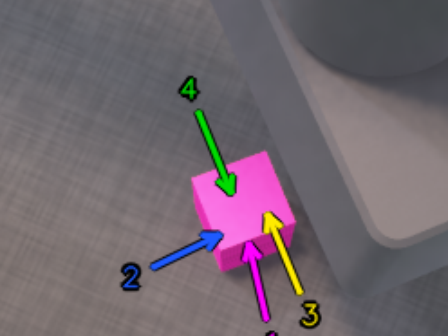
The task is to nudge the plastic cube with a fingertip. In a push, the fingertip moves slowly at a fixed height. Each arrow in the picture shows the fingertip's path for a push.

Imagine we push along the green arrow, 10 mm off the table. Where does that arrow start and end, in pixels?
From (198, 112) to (231, 192)

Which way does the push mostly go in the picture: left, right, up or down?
down

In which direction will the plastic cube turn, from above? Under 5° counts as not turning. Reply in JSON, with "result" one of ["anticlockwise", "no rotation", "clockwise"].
{"result": "no rotation"}
